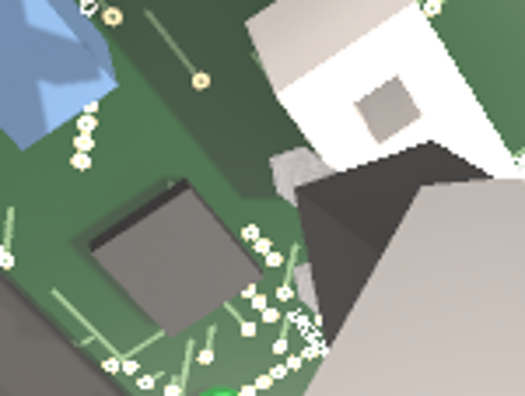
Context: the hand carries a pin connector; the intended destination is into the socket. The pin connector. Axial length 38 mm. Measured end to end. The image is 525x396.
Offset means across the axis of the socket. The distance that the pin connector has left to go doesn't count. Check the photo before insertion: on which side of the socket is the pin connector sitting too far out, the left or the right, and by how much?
The left, 9 mm

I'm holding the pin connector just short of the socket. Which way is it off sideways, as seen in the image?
Left.
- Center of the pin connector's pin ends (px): (301, 224)

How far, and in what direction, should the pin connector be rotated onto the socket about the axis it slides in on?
24 degrees counterclockwise

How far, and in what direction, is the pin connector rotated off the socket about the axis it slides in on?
24 degrees clockwise
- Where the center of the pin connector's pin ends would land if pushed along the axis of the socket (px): (278, 166)

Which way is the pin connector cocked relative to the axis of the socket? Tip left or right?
Left

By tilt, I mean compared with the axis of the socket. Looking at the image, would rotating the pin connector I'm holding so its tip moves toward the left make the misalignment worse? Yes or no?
Yes

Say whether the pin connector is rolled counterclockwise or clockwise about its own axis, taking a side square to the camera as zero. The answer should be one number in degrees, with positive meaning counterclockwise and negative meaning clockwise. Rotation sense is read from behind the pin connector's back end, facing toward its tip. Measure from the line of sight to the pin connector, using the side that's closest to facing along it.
-36
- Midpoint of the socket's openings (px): (416, 154)
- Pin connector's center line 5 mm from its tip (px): (334, 251)

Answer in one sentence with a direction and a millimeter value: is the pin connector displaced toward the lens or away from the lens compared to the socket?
It is displaced 4 mm toward the lens.

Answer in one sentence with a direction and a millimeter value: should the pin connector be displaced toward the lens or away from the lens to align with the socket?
It should be displaced 4 mm away from the lens.
